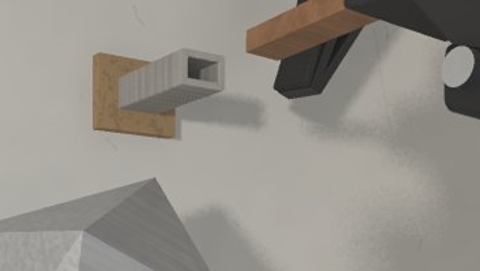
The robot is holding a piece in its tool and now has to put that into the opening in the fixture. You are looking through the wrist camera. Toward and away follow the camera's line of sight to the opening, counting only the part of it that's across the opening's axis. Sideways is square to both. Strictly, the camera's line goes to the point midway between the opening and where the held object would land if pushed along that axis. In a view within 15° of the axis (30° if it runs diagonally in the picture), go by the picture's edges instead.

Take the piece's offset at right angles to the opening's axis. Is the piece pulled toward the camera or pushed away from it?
pulled
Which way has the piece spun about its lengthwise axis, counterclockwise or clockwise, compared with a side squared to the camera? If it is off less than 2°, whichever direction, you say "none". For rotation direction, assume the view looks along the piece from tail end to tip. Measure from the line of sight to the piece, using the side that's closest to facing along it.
Clockwise
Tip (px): [262, 45]
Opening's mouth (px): [203, 69]
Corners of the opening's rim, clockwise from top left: [188, 56], [219, 62], [219, 83], [188, 77]
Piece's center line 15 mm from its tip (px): [315, 22]
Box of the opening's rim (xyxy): [188, 56, 219, 83]
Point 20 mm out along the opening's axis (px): [259, 47]
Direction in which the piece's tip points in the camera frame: [-0.57, -0.01, 0.82]
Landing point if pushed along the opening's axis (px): [188, 75]
